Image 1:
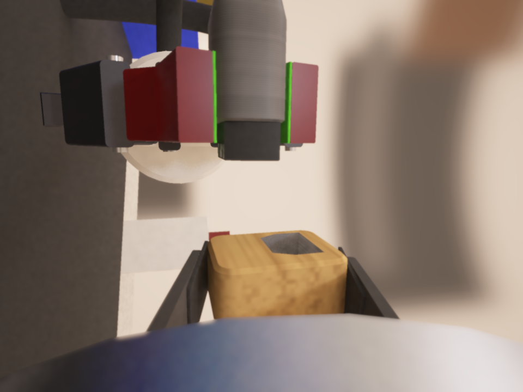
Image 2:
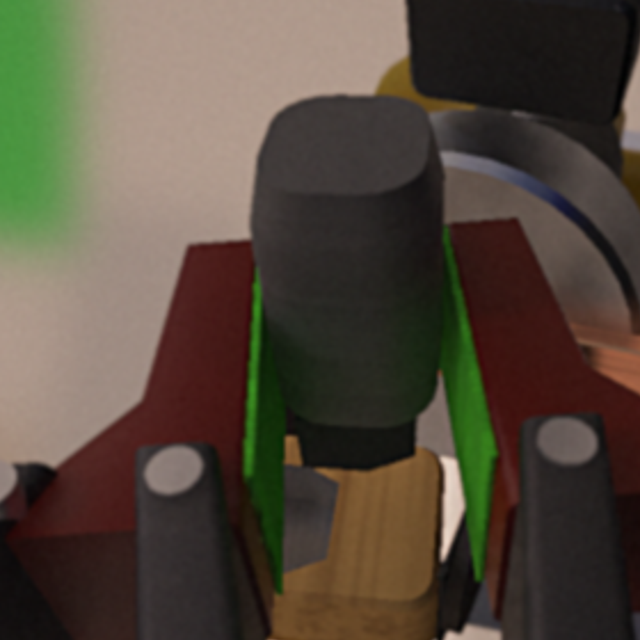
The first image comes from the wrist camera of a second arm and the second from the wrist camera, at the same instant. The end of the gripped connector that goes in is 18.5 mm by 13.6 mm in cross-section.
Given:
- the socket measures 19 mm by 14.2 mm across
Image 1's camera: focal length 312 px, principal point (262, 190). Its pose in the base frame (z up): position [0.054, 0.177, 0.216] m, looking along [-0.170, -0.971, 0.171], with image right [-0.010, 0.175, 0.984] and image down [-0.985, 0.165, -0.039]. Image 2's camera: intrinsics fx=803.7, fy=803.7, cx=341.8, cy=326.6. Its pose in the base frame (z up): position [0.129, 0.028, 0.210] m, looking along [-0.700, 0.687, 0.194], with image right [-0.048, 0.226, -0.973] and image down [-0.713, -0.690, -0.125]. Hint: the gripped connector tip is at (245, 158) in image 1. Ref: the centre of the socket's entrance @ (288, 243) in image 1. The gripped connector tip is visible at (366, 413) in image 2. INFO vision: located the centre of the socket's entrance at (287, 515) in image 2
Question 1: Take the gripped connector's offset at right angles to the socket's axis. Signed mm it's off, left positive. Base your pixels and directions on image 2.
-12.9 mm

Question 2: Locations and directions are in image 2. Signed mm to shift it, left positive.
12.9 mm

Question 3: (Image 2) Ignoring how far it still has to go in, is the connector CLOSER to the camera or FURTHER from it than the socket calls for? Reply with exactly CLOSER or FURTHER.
CLOSER

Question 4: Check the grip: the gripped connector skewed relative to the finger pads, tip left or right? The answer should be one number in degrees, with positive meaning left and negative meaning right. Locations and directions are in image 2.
0.0

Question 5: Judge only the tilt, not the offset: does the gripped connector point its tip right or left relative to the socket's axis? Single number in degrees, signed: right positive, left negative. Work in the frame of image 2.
0.0
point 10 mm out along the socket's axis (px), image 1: (289, 210)
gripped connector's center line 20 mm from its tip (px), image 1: (245, 82)
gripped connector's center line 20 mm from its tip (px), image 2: (357, 299)
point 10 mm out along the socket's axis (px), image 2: (279, 477)
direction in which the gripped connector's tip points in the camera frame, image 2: [0.07, 0.72, 0.70]
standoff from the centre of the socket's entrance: 25.3 mm
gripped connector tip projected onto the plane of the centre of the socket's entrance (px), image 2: (374, 520)
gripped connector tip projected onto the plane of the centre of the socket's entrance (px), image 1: (245, 247)
